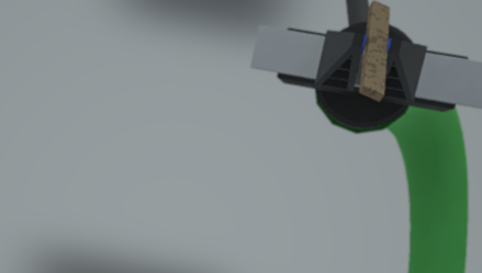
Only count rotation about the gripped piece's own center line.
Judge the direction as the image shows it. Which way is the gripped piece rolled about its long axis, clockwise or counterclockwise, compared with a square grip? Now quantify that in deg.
Clockwise, 17.6 degrees
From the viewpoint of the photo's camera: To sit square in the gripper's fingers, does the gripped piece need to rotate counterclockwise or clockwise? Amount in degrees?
Counterclockwise, 17.6 degrees
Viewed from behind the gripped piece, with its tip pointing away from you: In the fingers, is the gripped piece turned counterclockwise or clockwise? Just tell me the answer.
Counterclockwise
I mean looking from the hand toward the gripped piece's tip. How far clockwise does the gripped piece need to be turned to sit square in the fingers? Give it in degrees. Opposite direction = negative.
17.6
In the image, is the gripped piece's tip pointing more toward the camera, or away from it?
Toward
